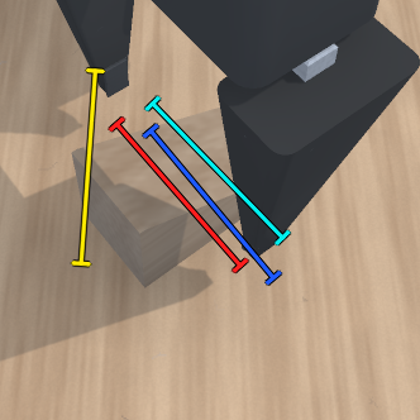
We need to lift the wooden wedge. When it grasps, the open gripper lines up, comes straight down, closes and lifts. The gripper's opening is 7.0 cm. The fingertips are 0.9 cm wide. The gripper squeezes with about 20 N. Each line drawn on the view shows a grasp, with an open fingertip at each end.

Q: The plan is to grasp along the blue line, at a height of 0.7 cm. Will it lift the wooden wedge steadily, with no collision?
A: Yes
